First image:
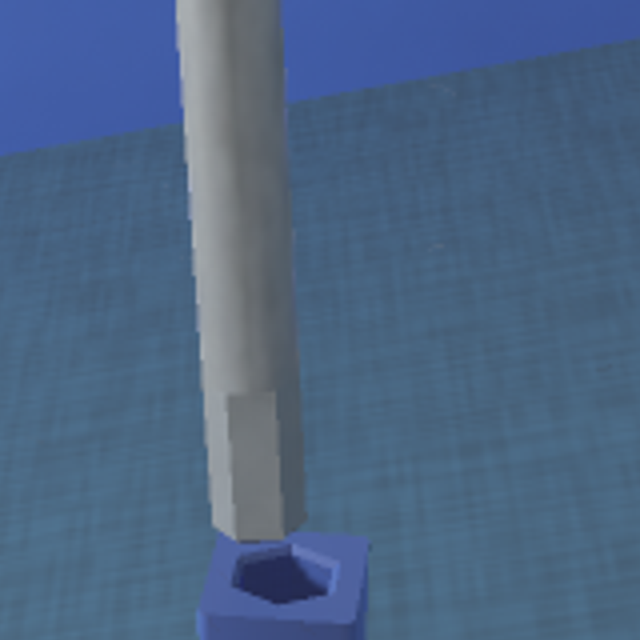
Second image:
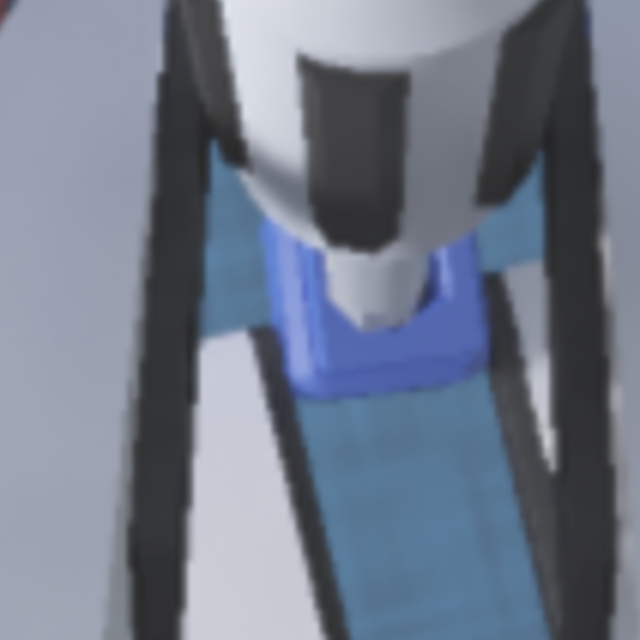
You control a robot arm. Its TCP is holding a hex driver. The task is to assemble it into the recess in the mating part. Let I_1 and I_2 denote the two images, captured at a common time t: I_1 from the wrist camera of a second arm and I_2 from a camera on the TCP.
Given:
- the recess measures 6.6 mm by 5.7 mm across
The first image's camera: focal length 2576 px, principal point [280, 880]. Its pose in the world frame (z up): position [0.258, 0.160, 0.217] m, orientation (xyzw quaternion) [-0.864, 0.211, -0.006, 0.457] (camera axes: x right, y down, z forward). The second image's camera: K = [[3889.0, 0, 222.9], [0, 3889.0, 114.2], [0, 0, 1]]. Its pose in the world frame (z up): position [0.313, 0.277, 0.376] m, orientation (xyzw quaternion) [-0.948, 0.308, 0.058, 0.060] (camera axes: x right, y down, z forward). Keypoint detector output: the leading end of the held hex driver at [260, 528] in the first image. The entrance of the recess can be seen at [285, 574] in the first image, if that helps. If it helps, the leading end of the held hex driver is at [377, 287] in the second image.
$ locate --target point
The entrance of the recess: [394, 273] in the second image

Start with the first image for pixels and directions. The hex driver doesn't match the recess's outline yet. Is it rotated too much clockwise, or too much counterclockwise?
It's rotated too much clockwise.
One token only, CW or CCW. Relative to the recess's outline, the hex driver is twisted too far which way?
CW
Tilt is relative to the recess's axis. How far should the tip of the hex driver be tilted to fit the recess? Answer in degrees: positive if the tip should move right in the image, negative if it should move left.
-3°
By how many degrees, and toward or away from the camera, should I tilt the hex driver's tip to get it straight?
6 degrees, away from the camera.
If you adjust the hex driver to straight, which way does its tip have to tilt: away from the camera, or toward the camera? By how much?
Away from the camera, 6 degrees
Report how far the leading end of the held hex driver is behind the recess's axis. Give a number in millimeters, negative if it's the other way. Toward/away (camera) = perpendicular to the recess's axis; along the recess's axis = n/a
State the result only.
-1
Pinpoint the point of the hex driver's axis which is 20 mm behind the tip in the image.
[241, 213]
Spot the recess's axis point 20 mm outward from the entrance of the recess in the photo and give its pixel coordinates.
[288, 280]
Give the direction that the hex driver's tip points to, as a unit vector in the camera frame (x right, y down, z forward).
[0.05, 0.85, 0.53]
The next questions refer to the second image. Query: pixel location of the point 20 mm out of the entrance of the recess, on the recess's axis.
[425, 252]
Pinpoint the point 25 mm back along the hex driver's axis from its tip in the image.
[378, 223]
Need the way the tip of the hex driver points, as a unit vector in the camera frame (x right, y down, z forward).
[0.04, 0.18, 0.98]
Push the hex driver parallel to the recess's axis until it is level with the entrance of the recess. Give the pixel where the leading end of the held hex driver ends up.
[372, 290]
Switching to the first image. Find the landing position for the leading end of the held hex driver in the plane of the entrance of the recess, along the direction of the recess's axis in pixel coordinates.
[260, 579]
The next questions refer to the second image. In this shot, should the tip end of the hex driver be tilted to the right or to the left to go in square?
It should be tilted to the left.
